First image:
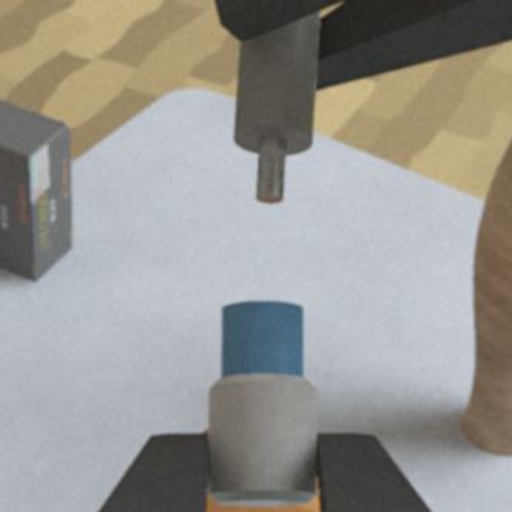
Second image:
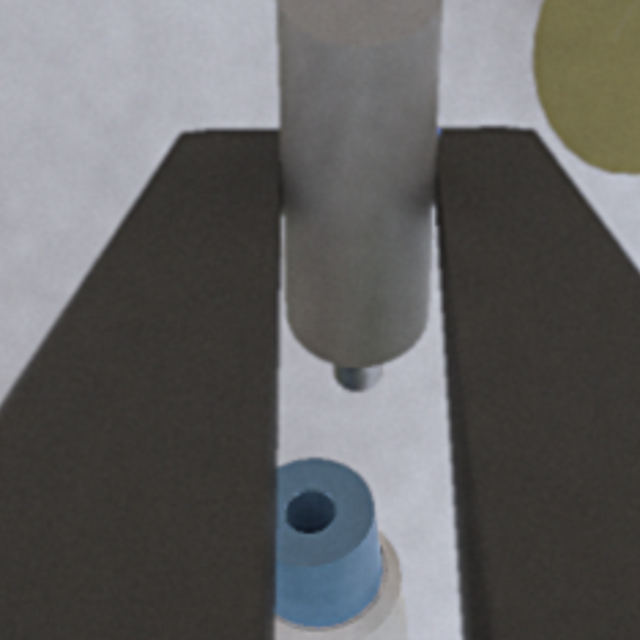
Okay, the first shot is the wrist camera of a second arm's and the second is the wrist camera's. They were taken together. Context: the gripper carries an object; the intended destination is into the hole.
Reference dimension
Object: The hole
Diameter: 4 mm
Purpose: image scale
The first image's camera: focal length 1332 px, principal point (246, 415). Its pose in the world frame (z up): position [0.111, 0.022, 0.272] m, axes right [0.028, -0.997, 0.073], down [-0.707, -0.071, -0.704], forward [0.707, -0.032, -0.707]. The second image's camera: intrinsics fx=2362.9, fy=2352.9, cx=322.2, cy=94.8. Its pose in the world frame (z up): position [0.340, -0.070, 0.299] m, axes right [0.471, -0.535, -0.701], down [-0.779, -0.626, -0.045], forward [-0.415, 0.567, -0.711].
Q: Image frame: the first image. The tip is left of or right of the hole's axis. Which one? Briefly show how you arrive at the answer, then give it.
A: Tip at (269, 199), hole at (262, 309)
Gap along the axis ≈ 15.5 mm
Pushed straight in, it lands at (269, 317)
Its miss has a component of 7.3 px right
Scale that way ≈ 8.0 px/mm
Offset = 7.3 / 8.0 = 0.9 mm
So: Right
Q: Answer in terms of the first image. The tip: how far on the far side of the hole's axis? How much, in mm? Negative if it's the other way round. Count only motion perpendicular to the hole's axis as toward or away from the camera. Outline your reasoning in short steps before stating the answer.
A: The first image: tip at (269, 199), hole at (262, 309)
The second image: tip at (357, 373), hole at (310, 511)
Let g be the gap along the axis, d the offset away from the first image's camera, and s the offset to the right in the first image
s ≈ 0.9 mm
In the first image it looks 14.1 mm out along the axis: 0.98 g - 0.21 d = 14.1
In the second image it looks 5.1 mm across the axis (right is positive): 0.93 d + 0.36 s = 5.1
Solving: g = 15.5 mm, d = 5.1 mm
So: +5.1
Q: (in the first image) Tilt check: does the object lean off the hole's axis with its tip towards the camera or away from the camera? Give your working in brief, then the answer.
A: Tip at (269, 199)
20 mm back along its center line: (278, 55)
If it were straight, that would be at (269, 51)
The difference has a component of 3.4 px away from the camera
At about 3.06 px/mm, that's 3.4 / 3.06 = 1.1 mm
Its tail end leans asin(1.1 / 20) = 3° that way, so its tip points towards the camera
So: Towards
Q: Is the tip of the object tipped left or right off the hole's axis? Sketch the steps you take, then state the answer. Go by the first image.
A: Tip at (269, 199)
20 mm back along its center line: (278, 55)
If it were straight, that would be at (269, 51)
The difference has a component of 9.4 px right
At about 7.64 px/mm, that's 9.4 / 7.64 = 1.2 mm
Its tail end leans asin(1.2 / 20) = 3° that way, so its tip points left
So: Left
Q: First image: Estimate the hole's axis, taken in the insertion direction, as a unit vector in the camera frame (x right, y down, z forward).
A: [0.00, 0.99, -0.13]
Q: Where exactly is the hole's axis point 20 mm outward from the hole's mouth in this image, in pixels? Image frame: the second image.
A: (285, 358)
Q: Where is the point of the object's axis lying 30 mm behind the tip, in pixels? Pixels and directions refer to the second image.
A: (358, 106)
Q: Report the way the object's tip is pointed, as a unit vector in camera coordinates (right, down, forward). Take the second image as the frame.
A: [0.01, 0.67, 0.74]
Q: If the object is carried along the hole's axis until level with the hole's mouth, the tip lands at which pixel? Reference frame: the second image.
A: (371, 490)
